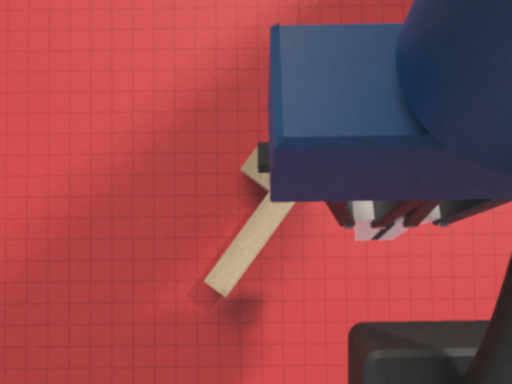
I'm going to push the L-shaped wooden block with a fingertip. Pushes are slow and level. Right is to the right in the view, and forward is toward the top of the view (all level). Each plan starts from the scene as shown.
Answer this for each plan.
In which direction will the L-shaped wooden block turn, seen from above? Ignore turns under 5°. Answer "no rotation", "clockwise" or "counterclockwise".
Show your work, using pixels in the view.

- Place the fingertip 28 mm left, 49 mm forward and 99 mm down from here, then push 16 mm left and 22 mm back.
Center of mass: (257, 219)
Path: (303, 156) to (283, 184)
The line of the push goes through the center of mass.
That leaves almost no lever to turn it.
Answer: no rotation

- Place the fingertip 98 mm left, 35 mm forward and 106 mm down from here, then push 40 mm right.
Center of mass: (257, 219)
Path: (216, 175) to (265, 174)
Looking along the push, its line passes 35 mm left of the center of mass.
Pushing on the left turns it clockwise.
Answer: clockwise
